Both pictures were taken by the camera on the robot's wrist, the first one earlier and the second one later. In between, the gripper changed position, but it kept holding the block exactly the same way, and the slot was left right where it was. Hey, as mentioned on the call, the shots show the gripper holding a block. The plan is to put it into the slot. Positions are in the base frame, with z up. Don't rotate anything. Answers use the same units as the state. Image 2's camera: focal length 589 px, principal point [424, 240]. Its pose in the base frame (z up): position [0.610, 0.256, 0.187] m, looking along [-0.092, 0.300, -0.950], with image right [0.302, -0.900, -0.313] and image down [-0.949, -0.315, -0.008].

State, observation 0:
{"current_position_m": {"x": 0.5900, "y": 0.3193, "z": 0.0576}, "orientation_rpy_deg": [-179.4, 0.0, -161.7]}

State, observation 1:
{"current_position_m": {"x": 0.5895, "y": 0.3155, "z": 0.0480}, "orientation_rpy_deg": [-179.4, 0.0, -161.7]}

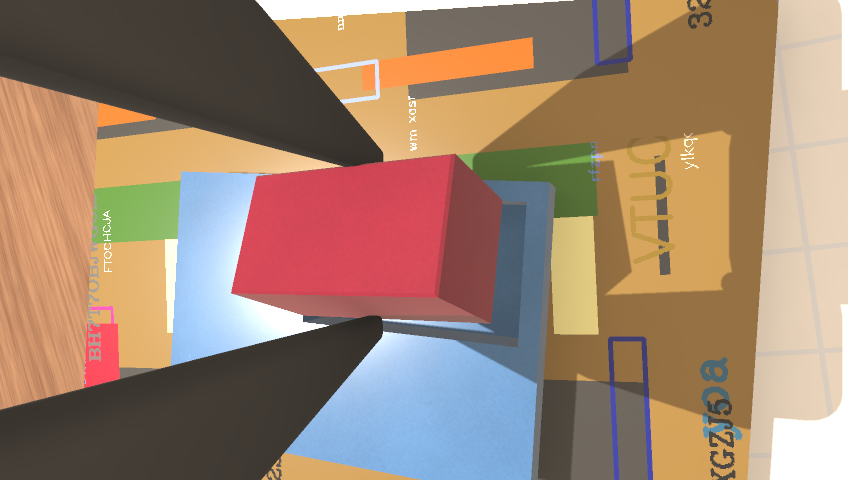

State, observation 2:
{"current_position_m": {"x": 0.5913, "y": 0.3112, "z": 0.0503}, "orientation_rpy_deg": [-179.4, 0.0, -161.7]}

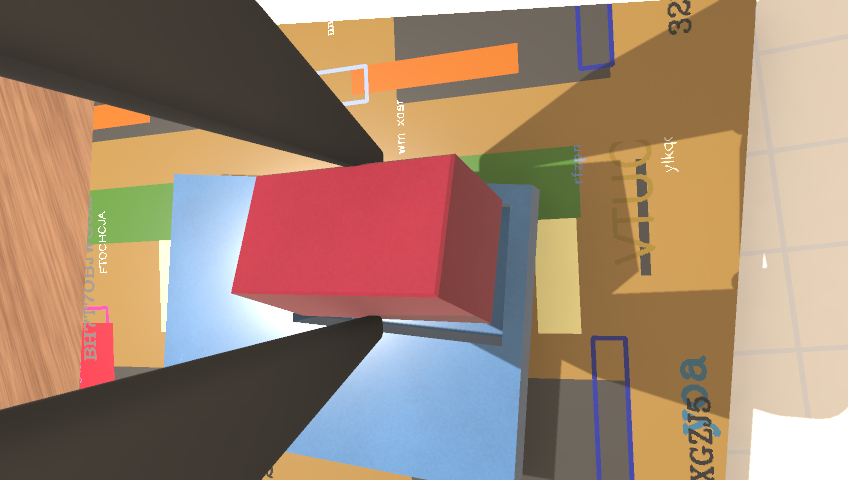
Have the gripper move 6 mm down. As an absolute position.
{"x": 0.5913, "y": 0.3112, "z": 0.0443}
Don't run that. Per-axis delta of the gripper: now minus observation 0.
{"x": 0.0013, "y": -0.0081, "z": -0.0073}
